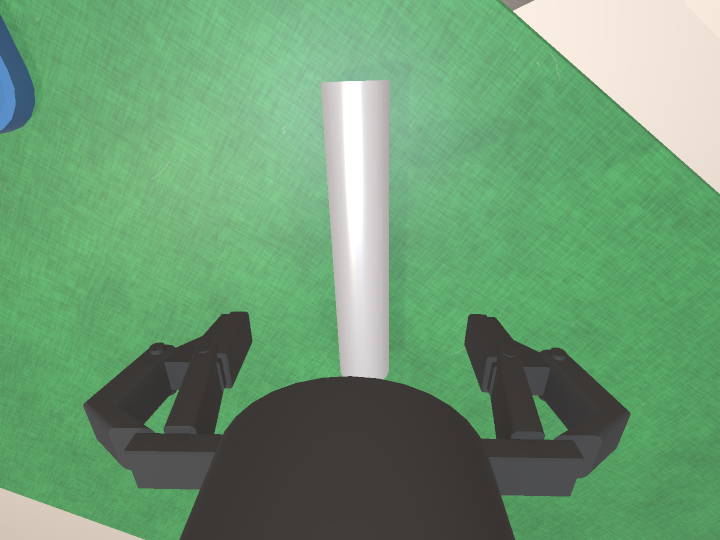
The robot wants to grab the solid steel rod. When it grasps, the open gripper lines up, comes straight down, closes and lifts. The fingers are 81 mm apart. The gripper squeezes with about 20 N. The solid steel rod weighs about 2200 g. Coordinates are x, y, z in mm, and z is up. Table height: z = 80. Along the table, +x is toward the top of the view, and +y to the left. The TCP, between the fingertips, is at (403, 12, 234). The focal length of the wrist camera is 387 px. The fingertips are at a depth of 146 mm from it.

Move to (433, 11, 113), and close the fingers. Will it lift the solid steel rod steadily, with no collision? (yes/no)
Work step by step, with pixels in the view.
Open fingertips: (298, 175) and (428, 176)
Their height above the table: 33 mm
Way in: clear.
The fingers overlap it by 7 mm from their tips.
They meet a corner or a slope.
That's too steep for friction to hold.
Answer: no

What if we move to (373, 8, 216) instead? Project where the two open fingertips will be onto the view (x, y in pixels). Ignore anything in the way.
(278, 358) and (457, 360)

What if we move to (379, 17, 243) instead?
(239, 391) and (450, 394)

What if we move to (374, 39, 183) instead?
(233, 316) and (385, 318)

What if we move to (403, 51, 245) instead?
(132, 343) and (361, 346)

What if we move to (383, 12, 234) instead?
(257, 367) and (459, 370)

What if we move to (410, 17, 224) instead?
(243, 297) and (450, 300)

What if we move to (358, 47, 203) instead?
(210, 365) and (371, 367)

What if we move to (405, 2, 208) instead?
(289, 289) and (476, 291)
